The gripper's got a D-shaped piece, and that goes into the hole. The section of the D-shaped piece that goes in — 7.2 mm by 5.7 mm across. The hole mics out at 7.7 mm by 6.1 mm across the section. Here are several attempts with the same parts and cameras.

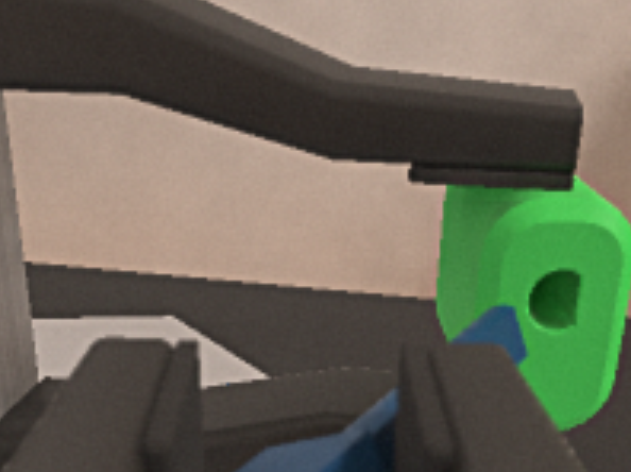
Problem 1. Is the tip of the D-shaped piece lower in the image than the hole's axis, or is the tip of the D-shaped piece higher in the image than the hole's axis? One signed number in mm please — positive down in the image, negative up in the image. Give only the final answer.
+2.0

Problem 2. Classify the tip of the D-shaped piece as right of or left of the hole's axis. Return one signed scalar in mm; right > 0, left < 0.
-7.7

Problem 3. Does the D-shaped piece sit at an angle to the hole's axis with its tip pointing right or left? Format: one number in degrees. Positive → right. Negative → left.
+29

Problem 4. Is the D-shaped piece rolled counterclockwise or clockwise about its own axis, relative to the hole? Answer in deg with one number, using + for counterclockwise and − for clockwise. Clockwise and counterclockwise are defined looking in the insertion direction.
+24

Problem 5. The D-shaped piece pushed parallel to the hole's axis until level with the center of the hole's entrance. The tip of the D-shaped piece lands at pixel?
(496, 316)

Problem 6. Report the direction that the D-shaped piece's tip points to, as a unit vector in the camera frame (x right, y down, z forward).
[0.47, -0.42, 0.78]

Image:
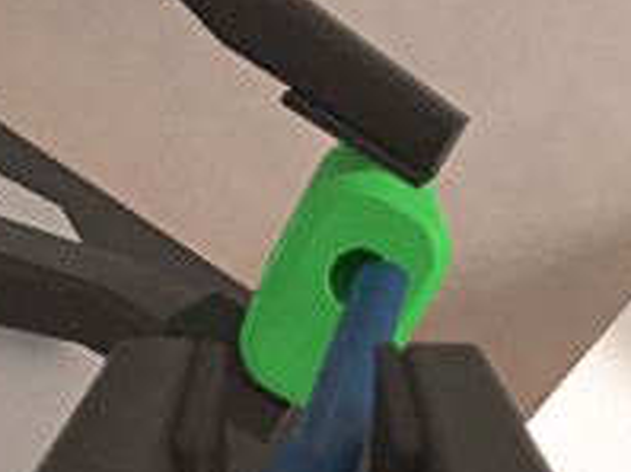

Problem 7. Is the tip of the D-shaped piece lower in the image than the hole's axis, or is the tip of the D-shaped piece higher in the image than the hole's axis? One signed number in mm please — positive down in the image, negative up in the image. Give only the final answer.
0.0

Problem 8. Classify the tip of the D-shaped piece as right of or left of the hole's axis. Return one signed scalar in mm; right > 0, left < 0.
+2.9

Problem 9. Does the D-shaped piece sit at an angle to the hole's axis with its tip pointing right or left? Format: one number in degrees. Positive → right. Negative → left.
+8

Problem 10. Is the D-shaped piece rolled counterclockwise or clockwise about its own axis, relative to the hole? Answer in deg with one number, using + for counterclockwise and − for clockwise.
+1

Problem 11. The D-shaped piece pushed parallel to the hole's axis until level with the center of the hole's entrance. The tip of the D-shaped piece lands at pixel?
(382, 281)

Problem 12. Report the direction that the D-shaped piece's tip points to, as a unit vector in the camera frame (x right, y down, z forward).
[0.19, -0.57, 0.80]

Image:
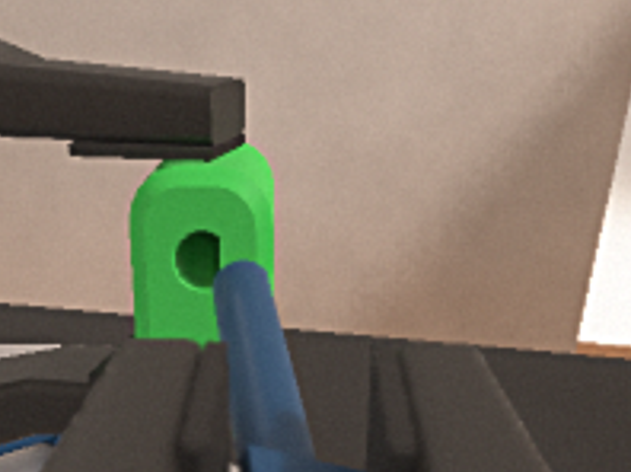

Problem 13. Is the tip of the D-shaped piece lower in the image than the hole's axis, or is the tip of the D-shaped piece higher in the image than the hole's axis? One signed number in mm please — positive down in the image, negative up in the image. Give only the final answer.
-0.1

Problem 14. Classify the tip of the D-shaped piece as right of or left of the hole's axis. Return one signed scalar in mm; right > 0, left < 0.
+5.8

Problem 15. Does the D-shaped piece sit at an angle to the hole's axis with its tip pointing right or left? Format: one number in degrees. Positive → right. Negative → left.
-6

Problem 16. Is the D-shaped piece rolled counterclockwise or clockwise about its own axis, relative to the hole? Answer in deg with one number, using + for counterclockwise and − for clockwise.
-18

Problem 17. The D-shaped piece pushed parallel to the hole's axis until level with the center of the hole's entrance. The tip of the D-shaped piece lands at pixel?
(246, 259)

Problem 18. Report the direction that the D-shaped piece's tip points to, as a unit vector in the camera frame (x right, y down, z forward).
[-0.14, -0.57, 0.81]
